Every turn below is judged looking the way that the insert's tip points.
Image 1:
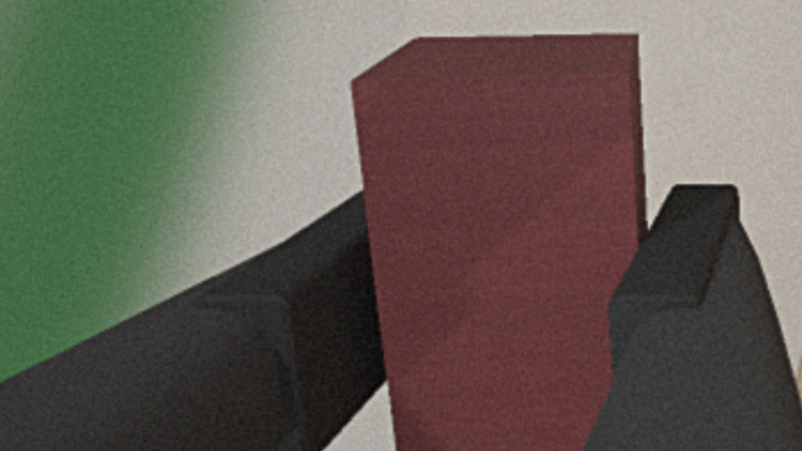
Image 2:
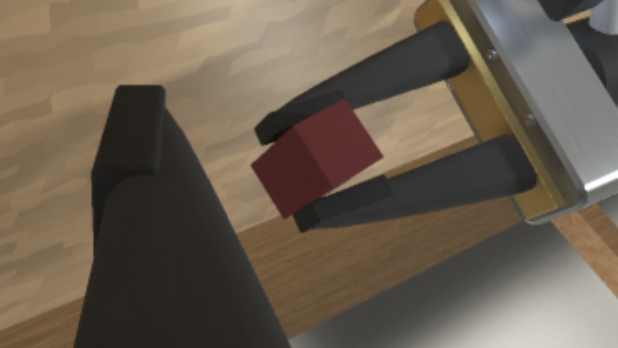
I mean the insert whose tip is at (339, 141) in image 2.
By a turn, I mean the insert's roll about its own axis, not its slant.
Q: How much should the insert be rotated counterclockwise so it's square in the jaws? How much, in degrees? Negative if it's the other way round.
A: +9
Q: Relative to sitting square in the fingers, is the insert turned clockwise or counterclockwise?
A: Clockwise
